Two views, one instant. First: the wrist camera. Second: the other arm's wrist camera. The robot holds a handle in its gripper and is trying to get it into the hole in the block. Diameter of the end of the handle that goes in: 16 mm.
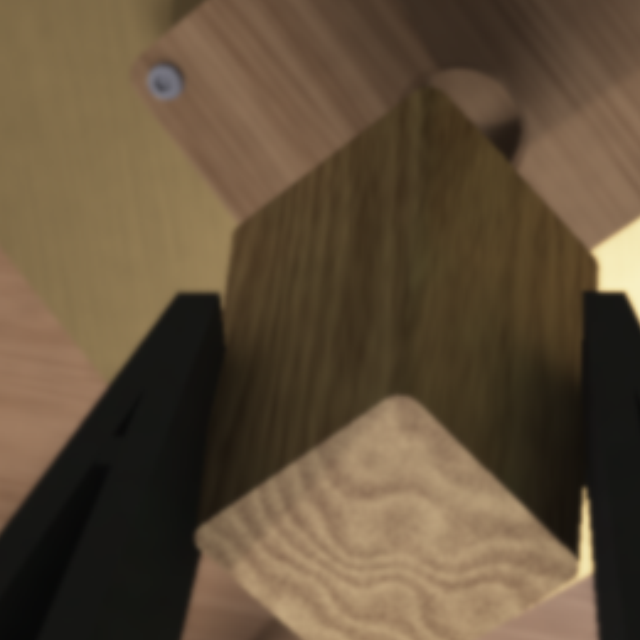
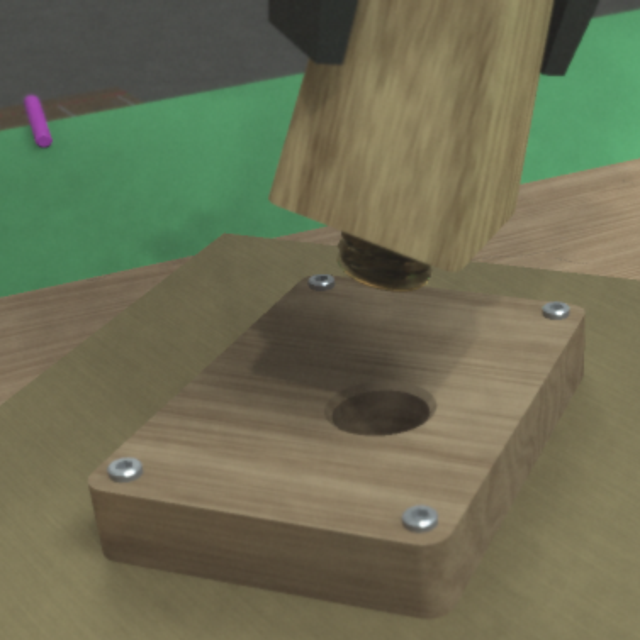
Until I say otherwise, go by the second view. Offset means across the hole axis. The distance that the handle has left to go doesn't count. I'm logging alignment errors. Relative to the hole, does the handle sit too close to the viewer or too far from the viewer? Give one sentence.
It sits too close to the viewer.

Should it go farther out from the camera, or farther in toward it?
Farther out from the camera, 1.3 mm.

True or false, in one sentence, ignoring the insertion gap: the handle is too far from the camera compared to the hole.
False, it is not too far from the camera.

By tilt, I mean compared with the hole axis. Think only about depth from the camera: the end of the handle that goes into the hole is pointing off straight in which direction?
Away from the camera

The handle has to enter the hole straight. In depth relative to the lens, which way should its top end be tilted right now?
Away from the lens

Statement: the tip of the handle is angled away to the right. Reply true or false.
false

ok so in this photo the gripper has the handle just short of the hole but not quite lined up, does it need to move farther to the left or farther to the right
farther to the left

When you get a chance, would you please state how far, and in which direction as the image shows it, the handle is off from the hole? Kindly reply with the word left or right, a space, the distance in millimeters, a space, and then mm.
right 2.0 mm

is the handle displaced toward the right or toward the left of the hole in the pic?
toward the right
